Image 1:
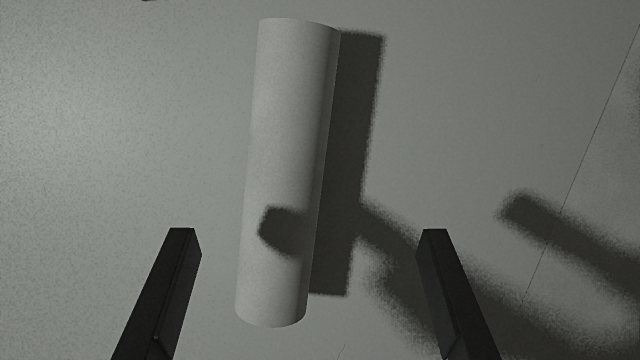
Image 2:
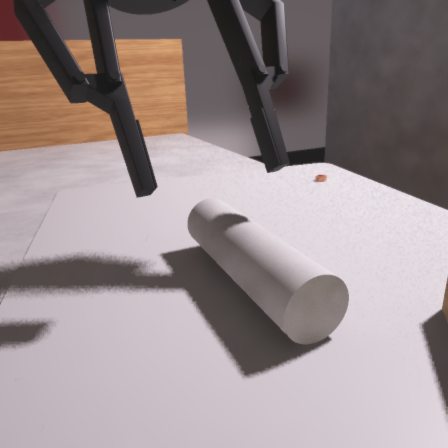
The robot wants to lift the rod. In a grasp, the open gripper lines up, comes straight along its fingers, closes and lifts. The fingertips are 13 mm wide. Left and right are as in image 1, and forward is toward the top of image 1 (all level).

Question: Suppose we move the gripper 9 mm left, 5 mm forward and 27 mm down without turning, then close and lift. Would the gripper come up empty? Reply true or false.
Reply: true

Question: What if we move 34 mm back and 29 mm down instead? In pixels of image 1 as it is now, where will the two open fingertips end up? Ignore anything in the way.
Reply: (225, 295) and (393, 295)
